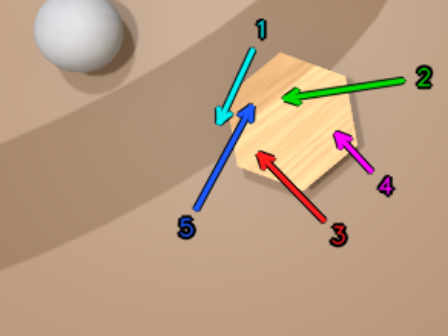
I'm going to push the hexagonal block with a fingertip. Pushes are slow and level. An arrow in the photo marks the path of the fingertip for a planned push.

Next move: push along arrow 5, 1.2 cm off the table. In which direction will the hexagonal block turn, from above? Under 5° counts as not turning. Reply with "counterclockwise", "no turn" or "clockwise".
clockwise
